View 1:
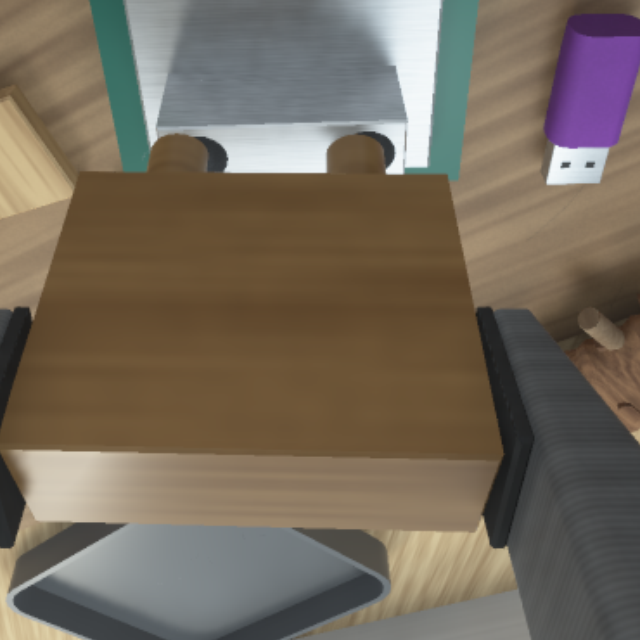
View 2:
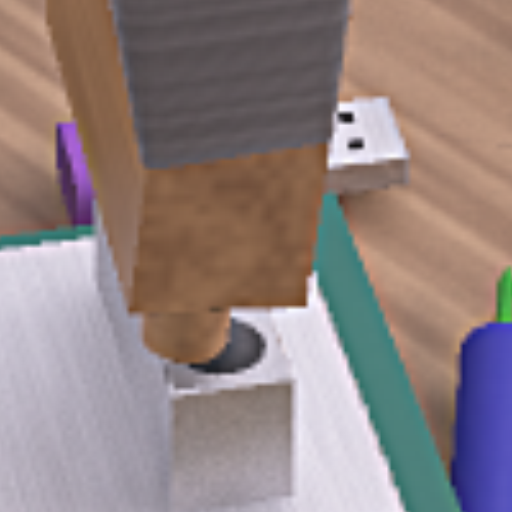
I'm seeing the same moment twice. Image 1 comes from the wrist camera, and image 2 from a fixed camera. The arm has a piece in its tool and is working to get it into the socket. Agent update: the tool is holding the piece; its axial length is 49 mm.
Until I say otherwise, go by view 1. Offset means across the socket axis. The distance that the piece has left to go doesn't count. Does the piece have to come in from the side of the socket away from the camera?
No
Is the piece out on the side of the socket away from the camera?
No
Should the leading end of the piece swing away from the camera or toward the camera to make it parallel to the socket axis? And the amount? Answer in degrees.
away, 6°
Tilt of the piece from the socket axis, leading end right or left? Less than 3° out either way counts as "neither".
neither
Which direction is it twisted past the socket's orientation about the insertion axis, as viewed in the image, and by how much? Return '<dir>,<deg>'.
clockwise,2
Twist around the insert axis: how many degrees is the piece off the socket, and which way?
2°, clockwise
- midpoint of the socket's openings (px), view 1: (282, 156)
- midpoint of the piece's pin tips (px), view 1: (267, 152)
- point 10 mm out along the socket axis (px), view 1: (282, 199)
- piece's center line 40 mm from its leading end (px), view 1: (253, 407)
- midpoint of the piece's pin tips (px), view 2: (158, 255)
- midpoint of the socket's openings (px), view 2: (191, 265)
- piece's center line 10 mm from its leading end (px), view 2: (168, 177)
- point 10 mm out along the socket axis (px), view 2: (192, 187)
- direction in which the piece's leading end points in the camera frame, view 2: [-0.11, 0.84, 0.53]
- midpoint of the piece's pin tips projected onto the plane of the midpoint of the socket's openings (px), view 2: (158, 283)
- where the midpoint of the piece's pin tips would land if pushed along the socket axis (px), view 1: (267, 137)
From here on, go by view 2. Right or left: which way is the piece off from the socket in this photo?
It's off to the left.
